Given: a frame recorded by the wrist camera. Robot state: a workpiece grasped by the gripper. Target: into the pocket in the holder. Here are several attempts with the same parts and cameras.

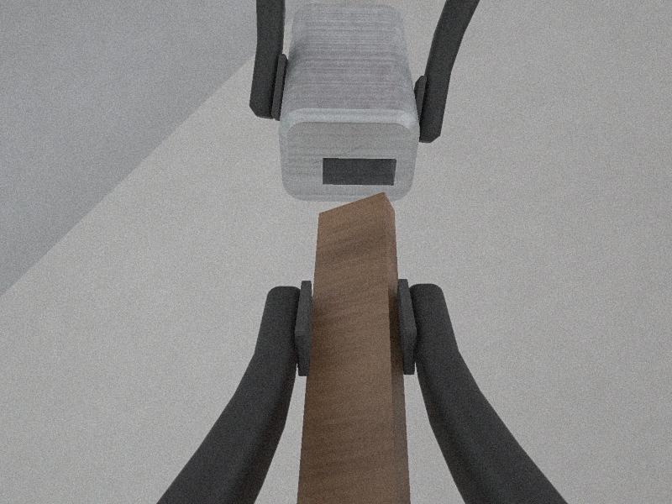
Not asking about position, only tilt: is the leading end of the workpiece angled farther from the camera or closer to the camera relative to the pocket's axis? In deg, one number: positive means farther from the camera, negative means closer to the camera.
0

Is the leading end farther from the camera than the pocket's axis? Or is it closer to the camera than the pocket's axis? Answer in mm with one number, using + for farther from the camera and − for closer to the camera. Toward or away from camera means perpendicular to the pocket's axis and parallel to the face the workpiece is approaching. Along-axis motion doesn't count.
-3.3

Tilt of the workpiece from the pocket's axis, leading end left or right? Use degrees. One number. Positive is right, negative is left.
+1

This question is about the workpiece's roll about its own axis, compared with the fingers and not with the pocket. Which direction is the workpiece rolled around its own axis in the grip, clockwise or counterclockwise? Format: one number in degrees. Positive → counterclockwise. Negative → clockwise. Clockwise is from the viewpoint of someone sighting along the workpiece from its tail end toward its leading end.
+23

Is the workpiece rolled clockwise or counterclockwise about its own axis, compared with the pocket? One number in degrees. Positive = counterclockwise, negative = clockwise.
+26

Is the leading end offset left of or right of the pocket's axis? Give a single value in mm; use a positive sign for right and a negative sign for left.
-0.8

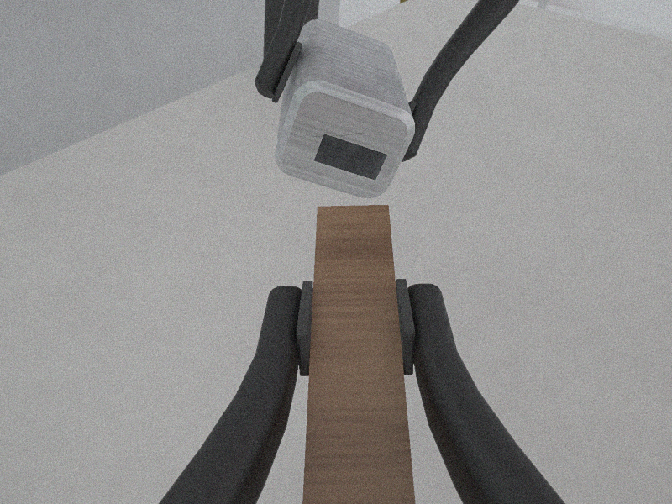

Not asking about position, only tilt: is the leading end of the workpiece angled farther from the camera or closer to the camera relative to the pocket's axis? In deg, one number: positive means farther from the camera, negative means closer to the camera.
-7

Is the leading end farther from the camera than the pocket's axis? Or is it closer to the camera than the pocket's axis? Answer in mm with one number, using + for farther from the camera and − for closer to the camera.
-1.5

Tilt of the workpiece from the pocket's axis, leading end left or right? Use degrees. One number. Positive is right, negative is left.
+2

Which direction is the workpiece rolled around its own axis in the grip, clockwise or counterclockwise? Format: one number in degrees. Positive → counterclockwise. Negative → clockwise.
0

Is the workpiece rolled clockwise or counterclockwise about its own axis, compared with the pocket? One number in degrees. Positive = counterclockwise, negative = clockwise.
+22

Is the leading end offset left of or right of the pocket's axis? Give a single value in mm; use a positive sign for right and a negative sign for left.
-0.6

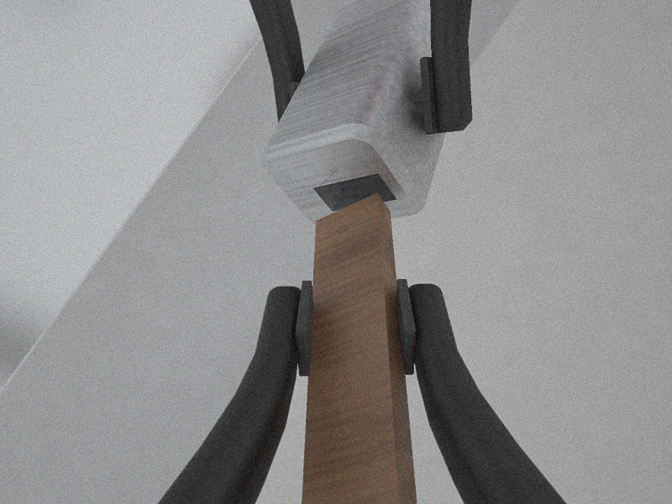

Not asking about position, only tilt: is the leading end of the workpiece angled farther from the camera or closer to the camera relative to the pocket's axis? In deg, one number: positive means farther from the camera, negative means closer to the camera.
+15

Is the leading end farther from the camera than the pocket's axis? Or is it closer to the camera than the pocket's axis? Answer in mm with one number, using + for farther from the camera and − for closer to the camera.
+2.2

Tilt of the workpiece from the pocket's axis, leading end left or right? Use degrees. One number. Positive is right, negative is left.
-14

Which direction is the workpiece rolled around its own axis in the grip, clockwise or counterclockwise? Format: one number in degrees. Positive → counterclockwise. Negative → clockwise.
+29

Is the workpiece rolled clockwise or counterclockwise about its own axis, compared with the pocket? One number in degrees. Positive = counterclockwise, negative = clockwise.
-1

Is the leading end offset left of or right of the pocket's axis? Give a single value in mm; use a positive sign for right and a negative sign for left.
+1.5

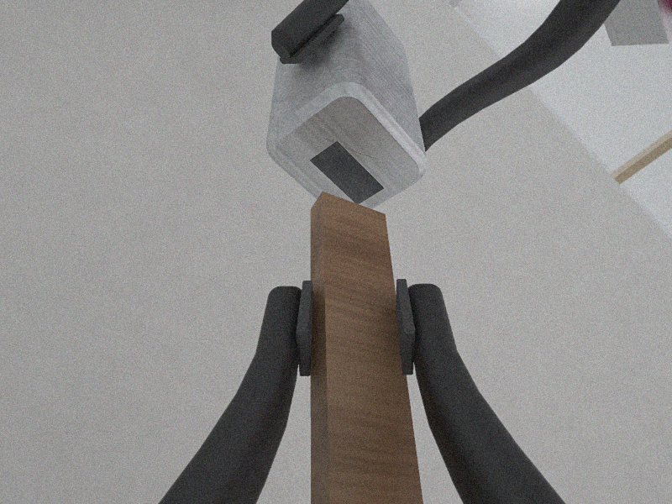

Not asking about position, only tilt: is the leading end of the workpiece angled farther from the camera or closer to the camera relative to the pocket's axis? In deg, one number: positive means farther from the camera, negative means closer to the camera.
-2

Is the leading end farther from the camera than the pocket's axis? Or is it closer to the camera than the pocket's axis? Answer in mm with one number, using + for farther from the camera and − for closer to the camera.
+0.2

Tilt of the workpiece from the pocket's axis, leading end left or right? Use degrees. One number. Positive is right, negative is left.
-1

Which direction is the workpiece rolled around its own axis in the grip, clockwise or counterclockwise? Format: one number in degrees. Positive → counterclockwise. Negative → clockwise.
-29

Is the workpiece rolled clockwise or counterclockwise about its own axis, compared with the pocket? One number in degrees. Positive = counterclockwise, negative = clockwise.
+23

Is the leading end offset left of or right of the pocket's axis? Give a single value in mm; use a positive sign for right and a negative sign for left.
-0.2

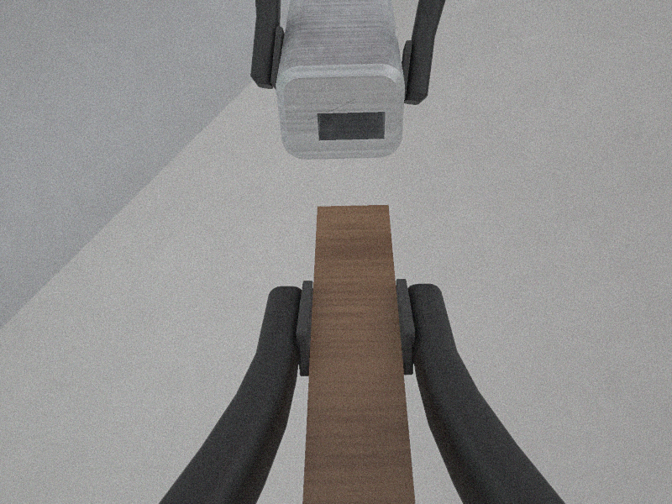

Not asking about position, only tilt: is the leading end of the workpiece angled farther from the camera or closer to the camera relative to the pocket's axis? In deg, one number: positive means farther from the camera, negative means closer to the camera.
0

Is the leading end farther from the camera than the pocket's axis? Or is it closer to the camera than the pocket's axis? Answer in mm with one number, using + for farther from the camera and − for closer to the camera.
0.0

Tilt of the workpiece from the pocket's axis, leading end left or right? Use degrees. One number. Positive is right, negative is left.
0

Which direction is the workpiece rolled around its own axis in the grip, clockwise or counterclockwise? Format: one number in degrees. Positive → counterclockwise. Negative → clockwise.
0

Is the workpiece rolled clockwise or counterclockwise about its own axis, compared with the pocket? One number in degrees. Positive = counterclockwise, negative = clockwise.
0

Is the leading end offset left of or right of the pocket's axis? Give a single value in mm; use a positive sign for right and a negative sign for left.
0.0

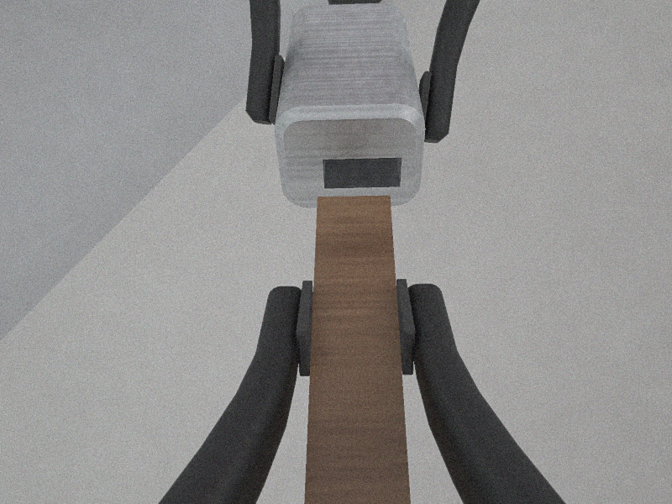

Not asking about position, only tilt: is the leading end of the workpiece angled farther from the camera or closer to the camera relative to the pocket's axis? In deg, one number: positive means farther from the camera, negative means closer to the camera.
-7

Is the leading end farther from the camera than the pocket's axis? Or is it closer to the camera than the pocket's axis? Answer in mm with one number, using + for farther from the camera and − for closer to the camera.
+0.4

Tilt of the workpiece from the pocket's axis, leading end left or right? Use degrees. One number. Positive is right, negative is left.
+1

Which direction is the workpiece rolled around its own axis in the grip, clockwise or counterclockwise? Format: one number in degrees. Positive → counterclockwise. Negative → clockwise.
0

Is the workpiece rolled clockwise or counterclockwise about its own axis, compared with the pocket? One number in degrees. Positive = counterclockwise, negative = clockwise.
0

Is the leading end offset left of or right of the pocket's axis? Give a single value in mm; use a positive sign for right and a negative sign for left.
-2.0

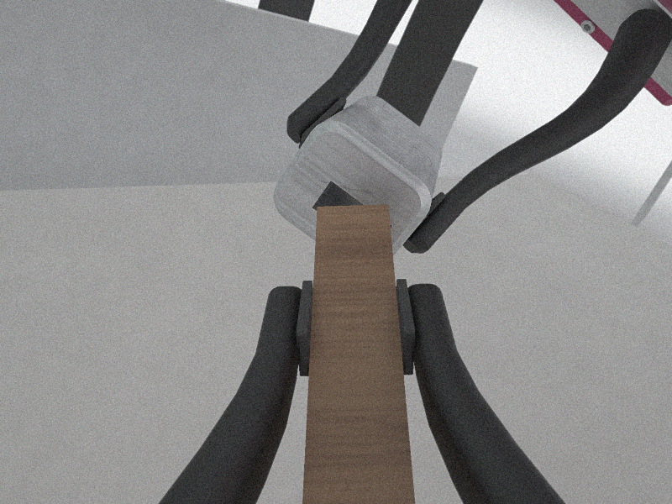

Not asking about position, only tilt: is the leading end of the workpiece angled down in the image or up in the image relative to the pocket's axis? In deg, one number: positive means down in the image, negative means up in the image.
-23

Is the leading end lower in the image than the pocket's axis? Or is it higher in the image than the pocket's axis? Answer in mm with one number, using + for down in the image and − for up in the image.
-2.8

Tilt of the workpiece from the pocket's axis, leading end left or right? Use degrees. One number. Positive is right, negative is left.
-11

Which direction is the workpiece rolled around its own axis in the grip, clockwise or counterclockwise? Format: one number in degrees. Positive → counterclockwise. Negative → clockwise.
+1

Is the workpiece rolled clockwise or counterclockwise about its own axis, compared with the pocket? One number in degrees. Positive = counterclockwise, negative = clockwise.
+34

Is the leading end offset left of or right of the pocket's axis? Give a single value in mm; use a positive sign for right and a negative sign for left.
+1.8
